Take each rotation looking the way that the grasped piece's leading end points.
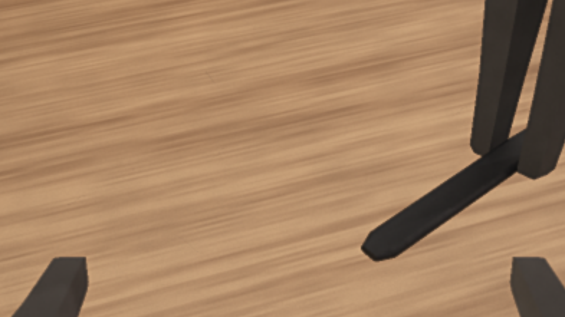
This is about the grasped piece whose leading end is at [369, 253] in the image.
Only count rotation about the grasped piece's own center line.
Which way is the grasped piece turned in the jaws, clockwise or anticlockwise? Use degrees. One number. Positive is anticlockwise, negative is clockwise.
9
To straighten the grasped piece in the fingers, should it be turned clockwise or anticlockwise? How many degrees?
clockwise, 9°
